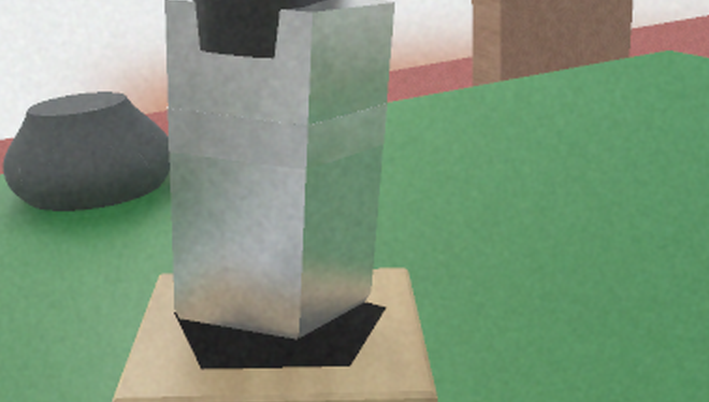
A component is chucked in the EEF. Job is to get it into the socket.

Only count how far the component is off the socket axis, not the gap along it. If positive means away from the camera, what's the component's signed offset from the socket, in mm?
+1.6 mm
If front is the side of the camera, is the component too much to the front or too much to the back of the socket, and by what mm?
Too much to the back, 1.6 mm.
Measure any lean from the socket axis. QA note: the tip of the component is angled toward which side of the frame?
Left
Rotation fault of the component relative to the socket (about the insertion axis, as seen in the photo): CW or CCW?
CW
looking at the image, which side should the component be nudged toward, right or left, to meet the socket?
right
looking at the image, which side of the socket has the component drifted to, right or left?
left
